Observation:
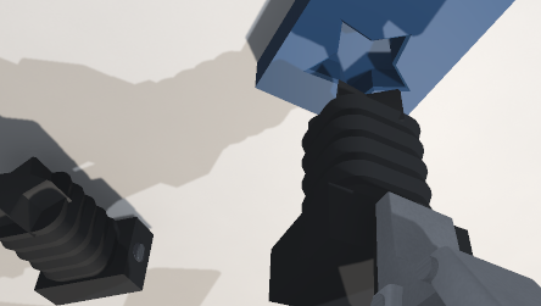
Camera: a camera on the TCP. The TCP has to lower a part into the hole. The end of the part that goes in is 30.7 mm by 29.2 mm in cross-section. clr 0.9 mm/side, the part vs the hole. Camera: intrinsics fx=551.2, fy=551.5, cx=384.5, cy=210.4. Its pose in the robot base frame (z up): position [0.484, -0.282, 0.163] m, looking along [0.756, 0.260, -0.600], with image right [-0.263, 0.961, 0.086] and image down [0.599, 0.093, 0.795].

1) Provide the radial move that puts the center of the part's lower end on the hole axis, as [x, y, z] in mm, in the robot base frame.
[-2.5, 2.0, 0.0]

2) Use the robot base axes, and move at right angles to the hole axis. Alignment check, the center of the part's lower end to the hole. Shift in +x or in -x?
-x

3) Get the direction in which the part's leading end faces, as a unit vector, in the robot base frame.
[0.00, 0.00, -1.00]

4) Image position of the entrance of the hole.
(363, 67)

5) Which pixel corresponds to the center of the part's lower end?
(359, 114)

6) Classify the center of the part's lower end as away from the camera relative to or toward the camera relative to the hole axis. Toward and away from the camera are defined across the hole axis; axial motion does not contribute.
away

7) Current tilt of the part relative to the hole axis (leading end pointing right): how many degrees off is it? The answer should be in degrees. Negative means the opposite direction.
0

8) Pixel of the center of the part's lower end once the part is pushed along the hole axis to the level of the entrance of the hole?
(355, 72)

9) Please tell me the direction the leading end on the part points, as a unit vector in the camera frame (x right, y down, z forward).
[-0.09, -0.80, 0.60]

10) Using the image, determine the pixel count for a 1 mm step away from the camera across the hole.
2.4

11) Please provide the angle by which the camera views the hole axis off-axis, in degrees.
38

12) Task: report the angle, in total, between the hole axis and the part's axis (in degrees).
0
